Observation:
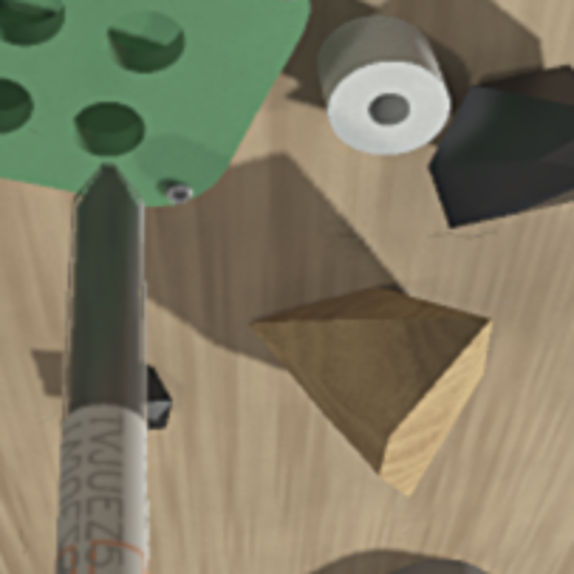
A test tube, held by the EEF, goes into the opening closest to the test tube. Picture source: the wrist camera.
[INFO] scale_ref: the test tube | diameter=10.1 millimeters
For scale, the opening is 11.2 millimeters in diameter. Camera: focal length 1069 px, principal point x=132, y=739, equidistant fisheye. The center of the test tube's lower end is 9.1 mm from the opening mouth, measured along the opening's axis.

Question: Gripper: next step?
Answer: It's lined up and straight, so guide it straight in.
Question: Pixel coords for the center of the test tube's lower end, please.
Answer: x=108, y=167
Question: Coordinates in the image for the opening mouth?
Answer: x=108, y=129
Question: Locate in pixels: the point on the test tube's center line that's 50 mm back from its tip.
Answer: x=103, y=440
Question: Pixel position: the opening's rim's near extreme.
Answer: x=108, y=101
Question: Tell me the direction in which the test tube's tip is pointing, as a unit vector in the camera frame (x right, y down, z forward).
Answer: [0.00, -0.94, 0.34]
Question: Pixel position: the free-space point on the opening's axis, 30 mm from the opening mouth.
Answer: x=107, y=265
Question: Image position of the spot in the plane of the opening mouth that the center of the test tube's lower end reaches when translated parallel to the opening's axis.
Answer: x=108, y=130
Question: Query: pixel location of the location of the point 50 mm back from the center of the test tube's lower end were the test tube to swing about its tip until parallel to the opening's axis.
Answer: x=108, y=441
